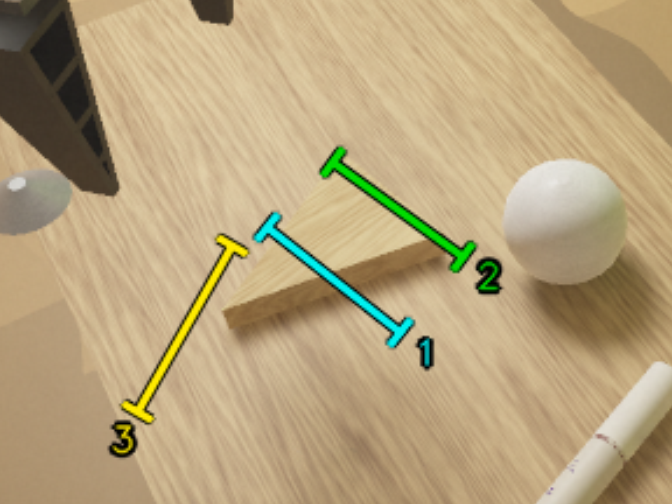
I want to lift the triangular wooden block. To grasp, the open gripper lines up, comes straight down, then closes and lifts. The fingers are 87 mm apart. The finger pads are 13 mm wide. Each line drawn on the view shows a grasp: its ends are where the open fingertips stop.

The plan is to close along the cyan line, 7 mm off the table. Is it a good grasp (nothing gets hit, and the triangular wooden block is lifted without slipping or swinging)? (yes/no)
yes
